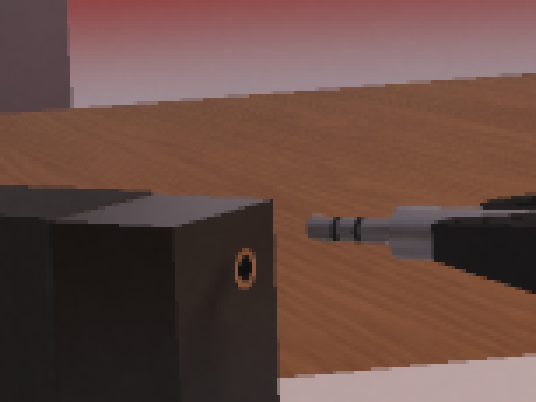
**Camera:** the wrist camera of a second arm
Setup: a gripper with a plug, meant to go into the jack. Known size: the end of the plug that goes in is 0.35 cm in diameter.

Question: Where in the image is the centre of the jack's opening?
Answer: (245, 268)
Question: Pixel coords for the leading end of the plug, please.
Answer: (309, 227)
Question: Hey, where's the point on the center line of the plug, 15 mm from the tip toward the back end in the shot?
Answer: (406, 232)
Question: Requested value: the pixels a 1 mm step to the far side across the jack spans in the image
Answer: 3.5
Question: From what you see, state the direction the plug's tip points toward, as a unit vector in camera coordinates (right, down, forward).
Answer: [-0.78, -0.08, 0.63]
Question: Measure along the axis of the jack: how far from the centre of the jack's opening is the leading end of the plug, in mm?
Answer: 11.2 mm
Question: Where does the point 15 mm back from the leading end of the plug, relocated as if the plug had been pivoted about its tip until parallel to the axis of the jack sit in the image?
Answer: (406, 232)
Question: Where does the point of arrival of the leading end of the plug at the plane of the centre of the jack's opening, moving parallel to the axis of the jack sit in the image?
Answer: (242, 224)
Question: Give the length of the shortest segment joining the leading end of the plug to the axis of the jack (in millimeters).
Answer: 6.8 mm
